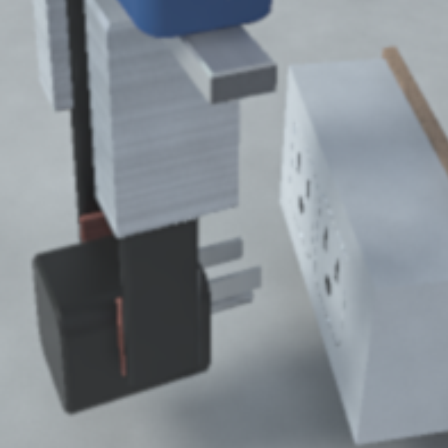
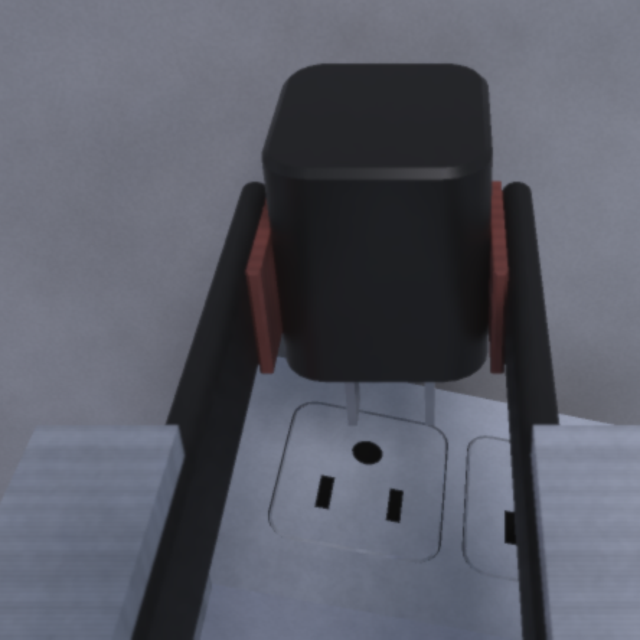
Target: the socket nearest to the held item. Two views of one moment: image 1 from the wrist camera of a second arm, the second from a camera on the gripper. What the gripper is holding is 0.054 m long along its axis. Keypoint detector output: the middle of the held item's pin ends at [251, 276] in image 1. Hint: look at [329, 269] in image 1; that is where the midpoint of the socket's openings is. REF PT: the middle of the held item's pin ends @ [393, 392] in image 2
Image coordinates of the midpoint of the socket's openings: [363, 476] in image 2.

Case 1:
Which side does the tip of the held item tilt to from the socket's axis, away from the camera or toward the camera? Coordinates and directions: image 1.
away
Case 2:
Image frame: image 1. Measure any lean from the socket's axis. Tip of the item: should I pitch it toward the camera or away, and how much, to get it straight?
Toward, 9°
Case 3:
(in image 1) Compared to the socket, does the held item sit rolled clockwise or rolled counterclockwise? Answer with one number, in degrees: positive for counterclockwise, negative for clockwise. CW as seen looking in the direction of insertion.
3
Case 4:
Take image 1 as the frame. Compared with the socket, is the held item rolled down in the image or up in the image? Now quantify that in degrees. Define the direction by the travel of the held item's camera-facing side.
up, 3°
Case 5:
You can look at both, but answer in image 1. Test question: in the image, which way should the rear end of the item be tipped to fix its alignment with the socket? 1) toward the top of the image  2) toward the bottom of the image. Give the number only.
1
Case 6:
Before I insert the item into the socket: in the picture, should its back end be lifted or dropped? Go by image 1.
Lifted
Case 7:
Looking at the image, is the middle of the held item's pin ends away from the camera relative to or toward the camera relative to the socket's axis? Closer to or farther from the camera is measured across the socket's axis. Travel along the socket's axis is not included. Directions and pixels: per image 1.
away
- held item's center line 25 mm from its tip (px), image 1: [162, 302]
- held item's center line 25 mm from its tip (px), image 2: [388, 275]
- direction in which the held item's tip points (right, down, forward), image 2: [0.00, 0.83, 0.56]
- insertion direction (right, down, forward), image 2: [-0.22, 0.80, 0.55]
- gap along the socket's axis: 21.3 mm
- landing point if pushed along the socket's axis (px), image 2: [371, 475]
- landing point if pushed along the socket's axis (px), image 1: [328, 267]
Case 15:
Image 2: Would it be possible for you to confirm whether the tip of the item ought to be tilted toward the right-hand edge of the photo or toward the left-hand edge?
It ought to be tilted toward the left-hand edge.
